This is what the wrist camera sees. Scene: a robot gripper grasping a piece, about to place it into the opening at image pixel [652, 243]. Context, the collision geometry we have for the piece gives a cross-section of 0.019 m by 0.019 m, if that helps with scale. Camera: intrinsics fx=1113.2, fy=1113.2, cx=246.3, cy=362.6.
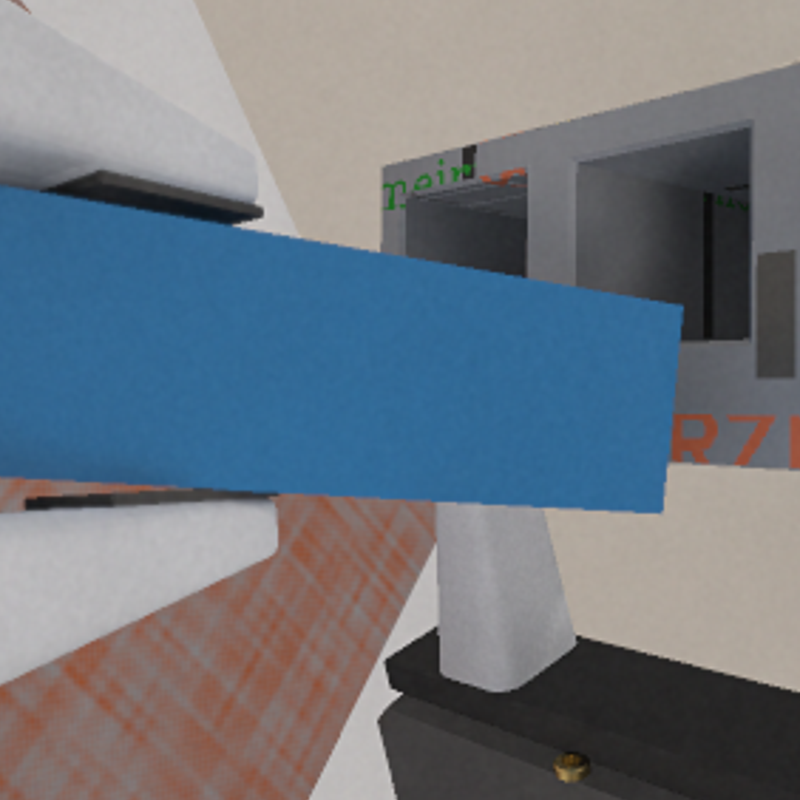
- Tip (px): x=596, y=403
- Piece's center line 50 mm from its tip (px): x=119, y=348
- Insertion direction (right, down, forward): [0.82, 0.04, 0.57]
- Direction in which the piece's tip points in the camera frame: [0.89, 0.10, 0.45]
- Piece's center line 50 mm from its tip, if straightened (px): x=156, y=387
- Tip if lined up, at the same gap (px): x=614, y=237
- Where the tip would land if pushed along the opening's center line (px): x=635, y=404
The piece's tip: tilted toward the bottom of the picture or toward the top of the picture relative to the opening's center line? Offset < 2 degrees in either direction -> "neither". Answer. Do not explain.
Down
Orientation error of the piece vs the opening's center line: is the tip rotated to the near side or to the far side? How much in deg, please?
Near side, 8 degrees
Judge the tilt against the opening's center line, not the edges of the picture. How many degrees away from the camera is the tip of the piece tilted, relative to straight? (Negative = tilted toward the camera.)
-8°
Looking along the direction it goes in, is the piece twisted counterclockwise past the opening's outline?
No.
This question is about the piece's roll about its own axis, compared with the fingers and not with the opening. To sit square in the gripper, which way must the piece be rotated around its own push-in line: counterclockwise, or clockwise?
It must be rotated counterclockwise, by 9 degrees.
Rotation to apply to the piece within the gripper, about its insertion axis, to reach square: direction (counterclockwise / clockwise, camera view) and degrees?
counterclockwise, 9°
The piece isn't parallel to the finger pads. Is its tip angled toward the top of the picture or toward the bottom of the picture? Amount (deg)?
Down, 6 degrees
